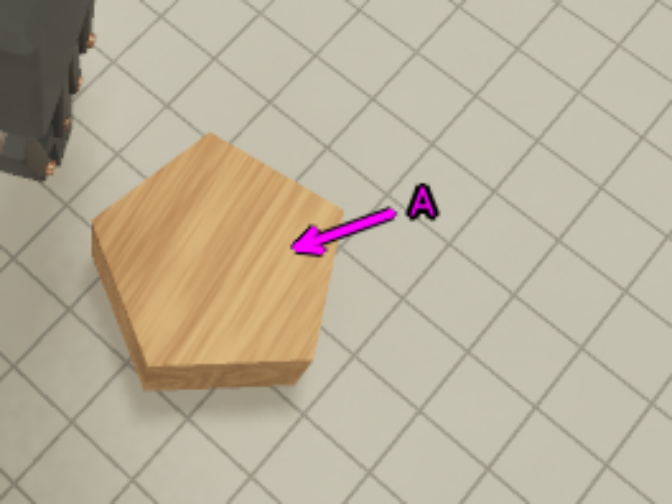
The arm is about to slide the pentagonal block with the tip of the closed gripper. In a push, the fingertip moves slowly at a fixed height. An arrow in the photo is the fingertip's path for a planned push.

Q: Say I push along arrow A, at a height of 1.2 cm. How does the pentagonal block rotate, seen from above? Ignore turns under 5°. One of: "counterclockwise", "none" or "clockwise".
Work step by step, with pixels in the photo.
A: The push goes from [390, 213] to [298, 247].
In the photo, it goes mostly left.
The center of mass is at [215, 272]. Projected to the push's height, it's at [214, 277].
The push's line passes through the center of mass.
Pushing left, through the center of mass, slides it with almost no turn.
Answer: none
